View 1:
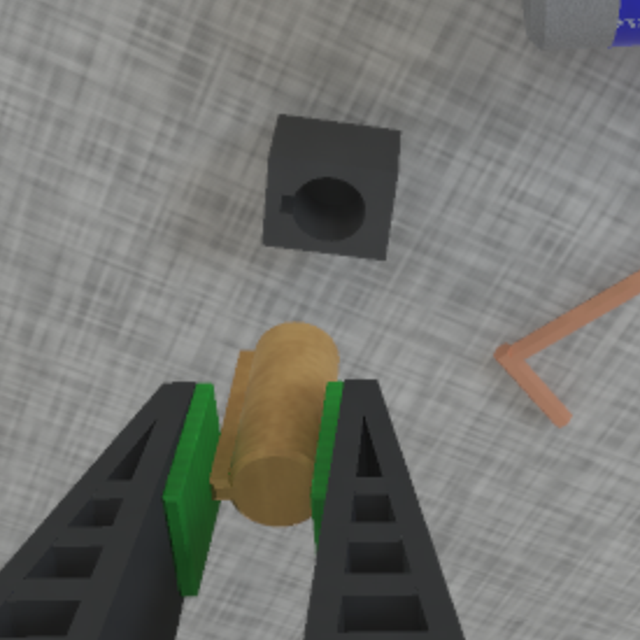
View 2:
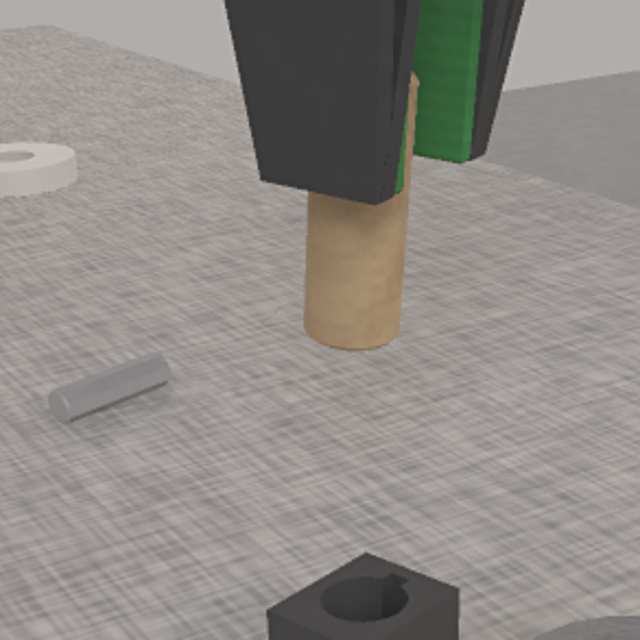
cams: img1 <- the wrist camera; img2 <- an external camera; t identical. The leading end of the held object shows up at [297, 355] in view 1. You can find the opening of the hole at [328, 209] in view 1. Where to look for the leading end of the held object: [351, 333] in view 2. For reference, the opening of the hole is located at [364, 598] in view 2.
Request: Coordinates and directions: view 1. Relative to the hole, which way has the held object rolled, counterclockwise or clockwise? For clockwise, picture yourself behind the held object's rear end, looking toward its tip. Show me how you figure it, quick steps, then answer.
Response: Across its tip, its midline runs from [253, 357] to [341, 354]
Matched to the hole, that would run from [253, 350] to [340, 360]
So it's rolled about 10° counterclockwise
Answer: counterclockwise

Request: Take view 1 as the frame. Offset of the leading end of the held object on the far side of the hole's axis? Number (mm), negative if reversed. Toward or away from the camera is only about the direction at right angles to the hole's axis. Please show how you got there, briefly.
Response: View 1: tip at [297, 355], hole at [328, 209]
View 2: tip at [351, 333], hole at [364, 598]
Let g be the gap along the axis, d the offset away from view 1's camera, and s the offset to the right in view 1
s ≈ -1.6 mm
In view 1 it looks 23.8 mm out along the axis: 0.51 g + 0.86 d + 0.01 s = 23.8
In view 2 it looks 37.7 mm out along the axis: 0.86 g + 0.35 d - 0.37 s = 37.7
Solving: g = 42.0 mm, d = 2.8 mm
Answer: 2.8

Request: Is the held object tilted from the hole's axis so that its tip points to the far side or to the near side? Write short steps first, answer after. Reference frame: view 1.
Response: Tip at [297, 355]
30 mm back along its center line: [279, 467]
If it were straight, that would be at [277, 484]
The difference has a component of 16.4 px to the near side
At about 5.25 px/mm, that's 16.4 / 5.25 = 3.1 mm
Its rear end leans asin(3.1 / 30) = 6° that way, so its tip points to the far side
Answer: far side
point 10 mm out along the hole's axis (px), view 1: [324, 238]
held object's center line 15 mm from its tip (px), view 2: [356, 229]
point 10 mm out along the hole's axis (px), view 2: [362, 542]
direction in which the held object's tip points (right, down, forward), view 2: [-0.05, 0.80, 0.60]
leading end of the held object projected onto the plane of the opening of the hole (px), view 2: [358, 589]
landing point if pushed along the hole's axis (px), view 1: [318, 220]
